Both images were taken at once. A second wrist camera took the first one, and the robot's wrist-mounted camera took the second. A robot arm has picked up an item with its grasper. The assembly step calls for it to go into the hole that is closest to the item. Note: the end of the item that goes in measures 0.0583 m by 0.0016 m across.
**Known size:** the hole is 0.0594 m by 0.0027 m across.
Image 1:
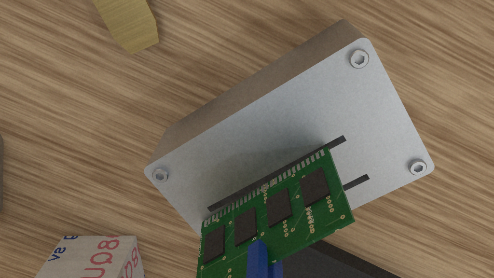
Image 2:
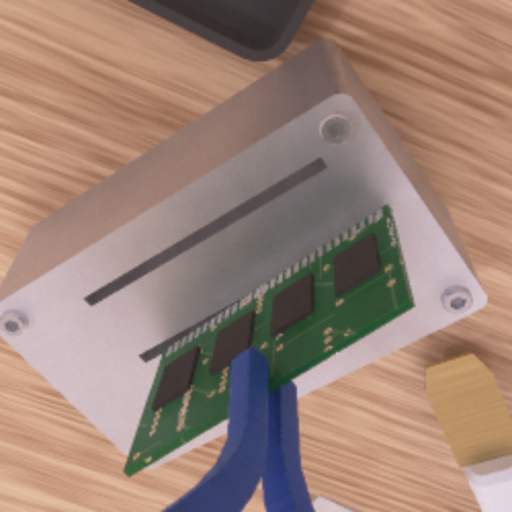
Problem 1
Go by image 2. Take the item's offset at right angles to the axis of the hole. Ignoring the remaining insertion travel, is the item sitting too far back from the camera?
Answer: No.
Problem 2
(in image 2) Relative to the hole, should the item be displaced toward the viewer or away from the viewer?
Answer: Away from the viewer
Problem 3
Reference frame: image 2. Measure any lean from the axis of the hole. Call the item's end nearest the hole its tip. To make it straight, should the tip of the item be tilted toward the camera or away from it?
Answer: The tip should be tilted 6° toward the camera.
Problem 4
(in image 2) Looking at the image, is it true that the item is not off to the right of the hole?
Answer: No
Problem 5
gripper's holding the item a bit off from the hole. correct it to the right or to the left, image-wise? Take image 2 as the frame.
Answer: to the left
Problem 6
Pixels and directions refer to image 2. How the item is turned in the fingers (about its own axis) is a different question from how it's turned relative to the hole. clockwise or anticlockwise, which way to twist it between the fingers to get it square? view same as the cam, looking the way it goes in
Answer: anticlockwise
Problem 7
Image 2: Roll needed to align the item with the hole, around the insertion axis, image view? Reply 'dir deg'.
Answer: cw 4
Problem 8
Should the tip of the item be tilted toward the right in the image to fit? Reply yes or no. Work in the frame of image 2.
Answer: no
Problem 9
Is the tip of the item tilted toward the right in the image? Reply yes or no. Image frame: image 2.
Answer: yes
